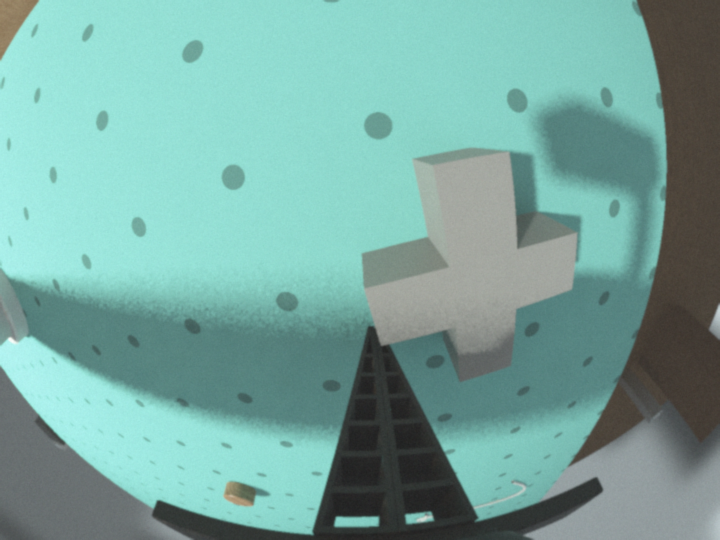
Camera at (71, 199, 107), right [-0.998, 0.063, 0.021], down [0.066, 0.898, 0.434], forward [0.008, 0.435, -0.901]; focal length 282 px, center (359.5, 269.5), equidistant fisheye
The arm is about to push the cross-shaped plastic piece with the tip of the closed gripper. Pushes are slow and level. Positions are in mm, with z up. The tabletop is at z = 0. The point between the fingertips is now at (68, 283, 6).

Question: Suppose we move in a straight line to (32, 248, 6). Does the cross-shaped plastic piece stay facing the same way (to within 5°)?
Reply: No

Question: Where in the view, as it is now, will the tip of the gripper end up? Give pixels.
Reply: (455, 263)
